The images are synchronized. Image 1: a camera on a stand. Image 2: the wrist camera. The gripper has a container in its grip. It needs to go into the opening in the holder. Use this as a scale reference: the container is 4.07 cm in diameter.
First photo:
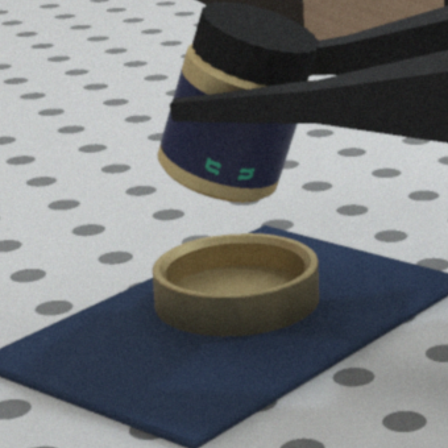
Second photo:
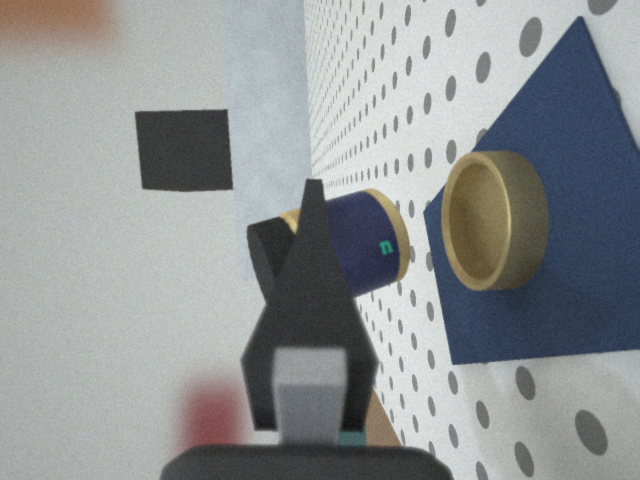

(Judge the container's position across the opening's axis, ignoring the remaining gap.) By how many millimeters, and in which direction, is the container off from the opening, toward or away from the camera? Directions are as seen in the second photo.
6.9 mm away from the camera
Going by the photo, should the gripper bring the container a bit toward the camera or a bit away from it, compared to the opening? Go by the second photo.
A bit toward the camera, 6.9 mm.
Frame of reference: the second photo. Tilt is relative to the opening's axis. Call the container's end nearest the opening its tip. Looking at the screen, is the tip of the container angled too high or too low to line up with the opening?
Too high
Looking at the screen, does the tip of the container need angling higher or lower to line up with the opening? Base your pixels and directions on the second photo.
Lower
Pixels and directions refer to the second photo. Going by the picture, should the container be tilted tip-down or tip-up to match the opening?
tip-down
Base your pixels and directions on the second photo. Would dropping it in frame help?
No
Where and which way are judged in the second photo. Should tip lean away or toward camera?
toward
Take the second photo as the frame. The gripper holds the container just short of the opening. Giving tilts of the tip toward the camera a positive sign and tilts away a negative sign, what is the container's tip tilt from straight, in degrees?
-14°
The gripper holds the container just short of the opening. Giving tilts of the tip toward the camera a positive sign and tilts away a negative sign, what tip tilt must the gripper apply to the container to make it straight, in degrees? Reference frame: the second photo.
+14°
